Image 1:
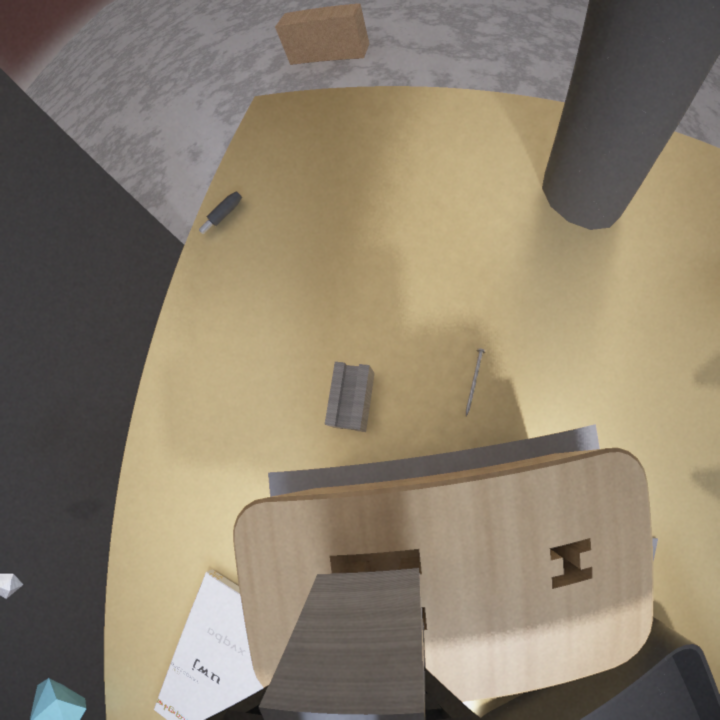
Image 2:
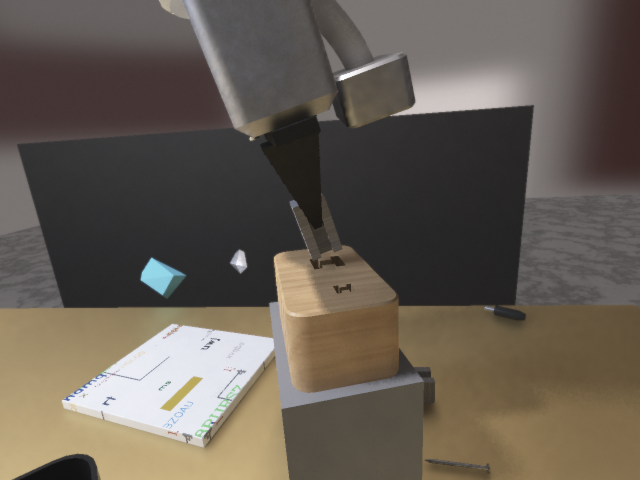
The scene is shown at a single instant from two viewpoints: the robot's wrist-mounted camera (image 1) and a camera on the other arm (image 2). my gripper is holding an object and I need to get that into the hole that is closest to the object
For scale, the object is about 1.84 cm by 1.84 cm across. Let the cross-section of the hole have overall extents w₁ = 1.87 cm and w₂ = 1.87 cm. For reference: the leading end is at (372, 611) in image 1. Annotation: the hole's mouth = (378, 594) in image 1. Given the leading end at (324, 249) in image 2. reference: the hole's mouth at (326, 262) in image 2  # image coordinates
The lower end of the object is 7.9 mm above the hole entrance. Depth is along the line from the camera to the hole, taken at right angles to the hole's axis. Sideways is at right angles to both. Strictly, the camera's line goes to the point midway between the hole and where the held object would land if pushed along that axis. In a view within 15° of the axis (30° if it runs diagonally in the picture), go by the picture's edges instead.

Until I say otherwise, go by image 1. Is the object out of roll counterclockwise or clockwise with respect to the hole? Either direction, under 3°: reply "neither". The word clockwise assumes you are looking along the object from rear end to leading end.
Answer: neither

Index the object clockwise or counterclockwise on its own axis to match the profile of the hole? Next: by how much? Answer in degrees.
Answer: Counterclockwise, 1°

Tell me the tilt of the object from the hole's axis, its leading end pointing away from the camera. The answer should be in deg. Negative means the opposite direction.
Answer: -14

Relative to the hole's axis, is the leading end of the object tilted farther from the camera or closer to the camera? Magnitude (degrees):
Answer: Closer, 14°

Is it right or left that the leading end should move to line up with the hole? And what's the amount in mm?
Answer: Left, 0.4 mm

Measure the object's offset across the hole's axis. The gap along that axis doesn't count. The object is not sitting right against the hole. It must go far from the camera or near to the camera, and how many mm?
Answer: Near to the camera, by 0.7 mm.

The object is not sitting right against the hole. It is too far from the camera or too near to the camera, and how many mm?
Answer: Too far from the camera, by 0.7 mm.

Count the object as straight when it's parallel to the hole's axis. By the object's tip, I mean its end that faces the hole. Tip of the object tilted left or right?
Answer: Left

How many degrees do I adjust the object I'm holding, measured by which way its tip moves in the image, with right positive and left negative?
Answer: 9°

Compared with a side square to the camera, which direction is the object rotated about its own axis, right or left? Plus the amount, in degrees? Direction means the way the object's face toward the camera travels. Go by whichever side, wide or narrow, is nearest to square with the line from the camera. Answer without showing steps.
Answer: Left, 13°
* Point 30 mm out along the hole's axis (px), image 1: (348, 660)
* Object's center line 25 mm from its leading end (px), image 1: (357, 709)
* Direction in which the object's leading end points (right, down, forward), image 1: [0.12, 0.00, 0.99]
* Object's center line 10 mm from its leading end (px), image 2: (319, 235)
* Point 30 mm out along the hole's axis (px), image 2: (323, 213)
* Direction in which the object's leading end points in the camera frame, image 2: [0.33, 0.89, 0.33]
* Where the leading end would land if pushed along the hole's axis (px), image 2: (325, 262)
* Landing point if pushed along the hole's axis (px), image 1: (378, 597)
